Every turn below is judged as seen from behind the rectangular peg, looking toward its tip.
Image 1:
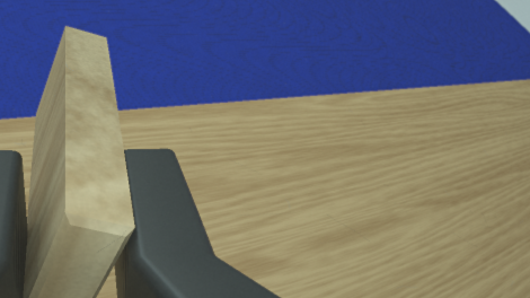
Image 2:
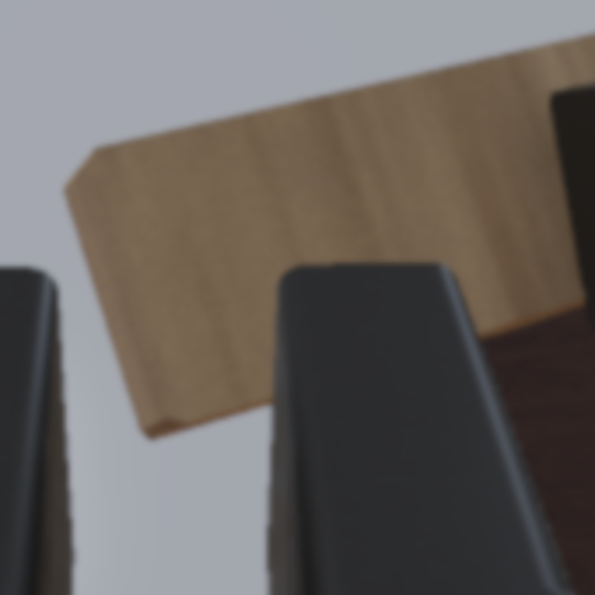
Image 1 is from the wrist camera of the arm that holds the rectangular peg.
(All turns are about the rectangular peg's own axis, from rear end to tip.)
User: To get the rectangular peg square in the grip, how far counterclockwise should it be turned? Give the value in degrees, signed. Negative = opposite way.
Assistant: +18
